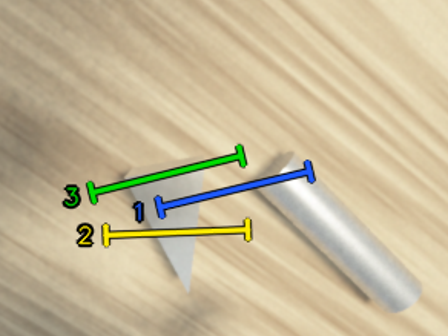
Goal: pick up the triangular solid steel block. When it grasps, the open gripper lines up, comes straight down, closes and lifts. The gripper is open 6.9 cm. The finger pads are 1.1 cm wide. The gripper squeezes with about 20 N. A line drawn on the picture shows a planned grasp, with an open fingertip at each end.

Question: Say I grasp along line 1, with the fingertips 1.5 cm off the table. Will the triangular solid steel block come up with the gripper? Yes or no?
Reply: No
